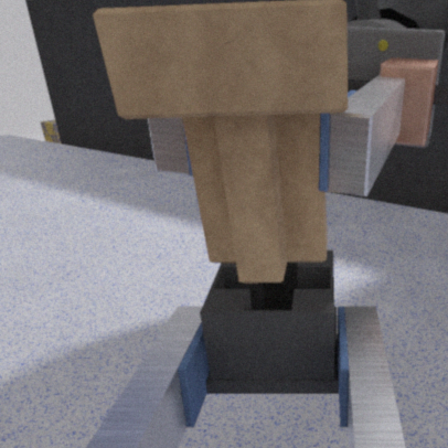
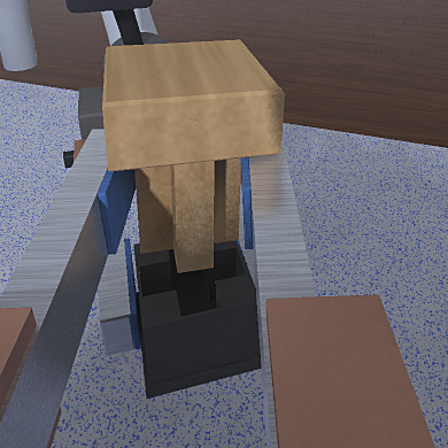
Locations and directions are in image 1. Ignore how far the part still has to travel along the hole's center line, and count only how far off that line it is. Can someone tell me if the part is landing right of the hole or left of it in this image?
It's landing left of it.
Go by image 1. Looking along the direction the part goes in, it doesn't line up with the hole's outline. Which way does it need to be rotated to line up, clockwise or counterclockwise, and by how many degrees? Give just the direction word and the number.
counterclockwise 2
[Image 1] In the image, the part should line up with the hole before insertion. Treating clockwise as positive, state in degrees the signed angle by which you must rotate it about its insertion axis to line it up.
-2°
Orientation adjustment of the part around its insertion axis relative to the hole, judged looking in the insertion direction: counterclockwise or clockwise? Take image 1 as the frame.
counterclockwise
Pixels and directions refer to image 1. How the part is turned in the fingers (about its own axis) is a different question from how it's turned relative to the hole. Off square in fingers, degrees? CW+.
-13°
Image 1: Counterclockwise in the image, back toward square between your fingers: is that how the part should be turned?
No
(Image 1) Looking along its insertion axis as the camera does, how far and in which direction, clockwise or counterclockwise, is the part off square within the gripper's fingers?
It's 13° counterclockwise off square in the fingers.
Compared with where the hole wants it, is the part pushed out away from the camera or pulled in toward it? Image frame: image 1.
Pulled in
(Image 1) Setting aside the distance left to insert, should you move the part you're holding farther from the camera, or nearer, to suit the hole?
Farther
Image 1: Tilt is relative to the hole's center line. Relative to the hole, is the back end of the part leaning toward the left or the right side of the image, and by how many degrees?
Toward the left side, 2 degrees
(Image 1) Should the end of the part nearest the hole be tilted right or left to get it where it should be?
left
